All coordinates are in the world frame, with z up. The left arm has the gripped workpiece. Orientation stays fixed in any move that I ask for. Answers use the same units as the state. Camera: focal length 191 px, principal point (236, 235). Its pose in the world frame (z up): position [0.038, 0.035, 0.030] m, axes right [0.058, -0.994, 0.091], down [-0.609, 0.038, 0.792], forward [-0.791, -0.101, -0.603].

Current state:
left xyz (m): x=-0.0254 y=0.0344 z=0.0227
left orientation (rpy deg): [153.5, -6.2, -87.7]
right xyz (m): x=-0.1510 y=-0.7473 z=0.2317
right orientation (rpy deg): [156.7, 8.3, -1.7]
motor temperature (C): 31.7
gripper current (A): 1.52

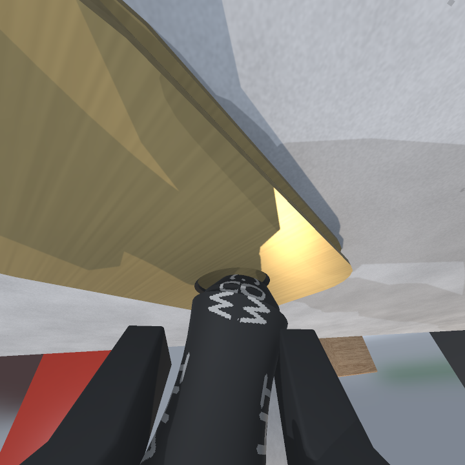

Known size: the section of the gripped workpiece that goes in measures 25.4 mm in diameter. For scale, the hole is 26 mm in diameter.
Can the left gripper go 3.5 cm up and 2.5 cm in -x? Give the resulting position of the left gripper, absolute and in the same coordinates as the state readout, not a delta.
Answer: x=-0.0504 y=0.0344 z=0.0577
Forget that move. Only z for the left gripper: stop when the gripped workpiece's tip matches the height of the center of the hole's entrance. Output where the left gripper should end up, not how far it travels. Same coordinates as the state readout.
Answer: x=-0.0254 y=0.0344 z=0.0197
